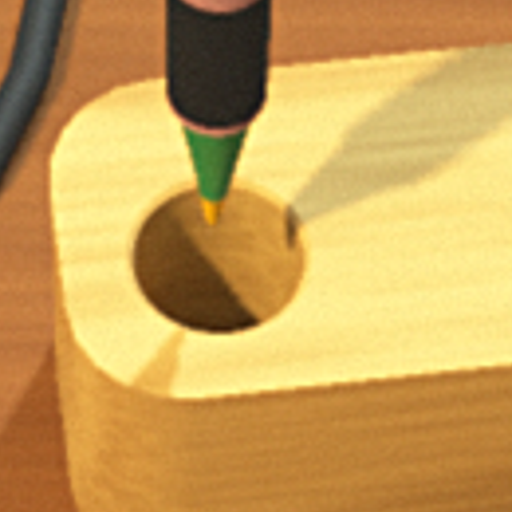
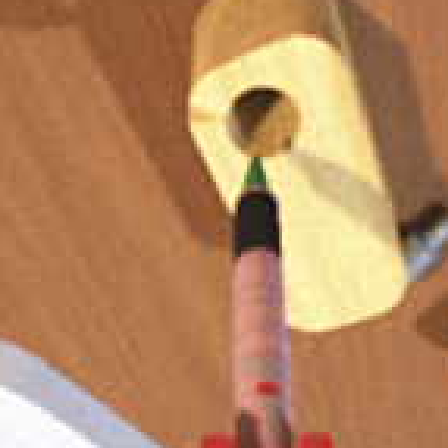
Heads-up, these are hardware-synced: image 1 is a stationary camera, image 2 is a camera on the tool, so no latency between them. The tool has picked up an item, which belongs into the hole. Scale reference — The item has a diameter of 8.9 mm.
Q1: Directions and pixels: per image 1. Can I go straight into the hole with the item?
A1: Yes. It's lined up and straight, so guide it straight in.
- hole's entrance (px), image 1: [218, 255]
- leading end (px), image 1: [212, 221]
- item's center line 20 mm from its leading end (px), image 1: [216, 98]
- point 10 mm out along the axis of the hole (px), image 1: [220, 197]
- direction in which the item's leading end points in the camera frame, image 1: [0.00, 0.63, 0.77]
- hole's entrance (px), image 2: [262, 125]
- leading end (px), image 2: [254, 146]
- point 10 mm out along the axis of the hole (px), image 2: [263, 151]
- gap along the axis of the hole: 8.6 mm
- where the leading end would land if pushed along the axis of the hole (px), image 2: [254, 124]
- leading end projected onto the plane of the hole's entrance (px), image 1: [211, 271]
